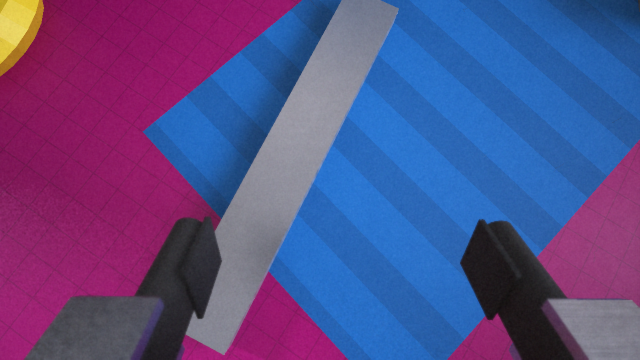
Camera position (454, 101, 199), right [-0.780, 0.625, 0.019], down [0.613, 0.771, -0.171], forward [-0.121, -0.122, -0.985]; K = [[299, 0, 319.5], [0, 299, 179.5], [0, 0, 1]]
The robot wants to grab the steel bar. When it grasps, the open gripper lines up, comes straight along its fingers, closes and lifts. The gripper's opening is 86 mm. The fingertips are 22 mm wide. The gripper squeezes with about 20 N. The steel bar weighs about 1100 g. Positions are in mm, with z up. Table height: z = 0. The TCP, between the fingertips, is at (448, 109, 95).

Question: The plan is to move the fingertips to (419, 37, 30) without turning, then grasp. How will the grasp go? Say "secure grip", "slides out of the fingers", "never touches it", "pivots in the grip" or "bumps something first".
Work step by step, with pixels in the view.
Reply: Open fingertips: (221, 109) and (365, 111)
Their height above the table: 30 mm
Way in: clear.
Between the pads: nothing. They close 11 mm to the side of it.
Answer: never touches it
